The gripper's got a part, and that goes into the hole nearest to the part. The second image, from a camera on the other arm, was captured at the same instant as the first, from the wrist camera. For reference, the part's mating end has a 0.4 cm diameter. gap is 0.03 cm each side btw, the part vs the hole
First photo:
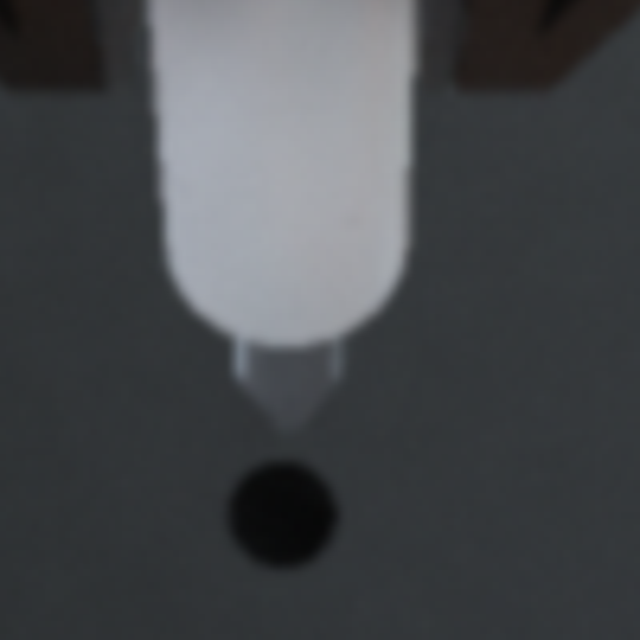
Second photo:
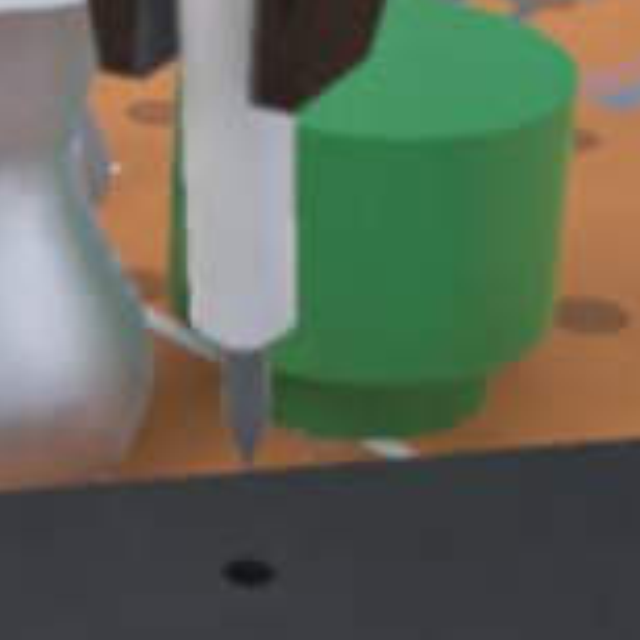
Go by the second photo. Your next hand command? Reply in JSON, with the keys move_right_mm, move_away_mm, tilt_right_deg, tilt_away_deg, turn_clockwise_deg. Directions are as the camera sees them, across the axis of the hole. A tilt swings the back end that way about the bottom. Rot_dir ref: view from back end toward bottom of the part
{"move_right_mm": 0.7, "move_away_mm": 0.8, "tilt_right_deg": 4, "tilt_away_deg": 10, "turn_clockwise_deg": 0}
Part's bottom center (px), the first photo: [290, 428]
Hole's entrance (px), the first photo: [282, 514]
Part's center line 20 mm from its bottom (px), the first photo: [285, 189]
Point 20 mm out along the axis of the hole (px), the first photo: [282, 397]
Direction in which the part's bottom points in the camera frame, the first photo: [0.03, 0.54, 0.84]
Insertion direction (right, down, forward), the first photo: [0.02, 0.37, 0.93]
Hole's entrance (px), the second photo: [249, 573]
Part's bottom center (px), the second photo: [248, 466]
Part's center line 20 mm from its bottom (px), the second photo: [242, 278]
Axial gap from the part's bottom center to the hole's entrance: 11.1 mm
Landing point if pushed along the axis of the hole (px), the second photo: [241, 577]
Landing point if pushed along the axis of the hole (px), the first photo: [289, 491]
